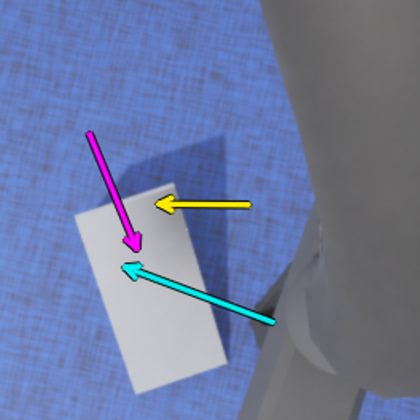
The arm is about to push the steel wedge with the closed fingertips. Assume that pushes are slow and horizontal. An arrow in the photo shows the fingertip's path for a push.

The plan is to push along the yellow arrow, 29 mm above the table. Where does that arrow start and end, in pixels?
From [248, 204] to [159, 204]

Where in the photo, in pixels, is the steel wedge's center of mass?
[145, 268]

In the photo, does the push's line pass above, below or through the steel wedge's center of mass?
Above it

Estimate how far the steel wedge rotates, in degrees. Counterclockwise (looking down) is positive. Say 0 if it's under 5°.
22
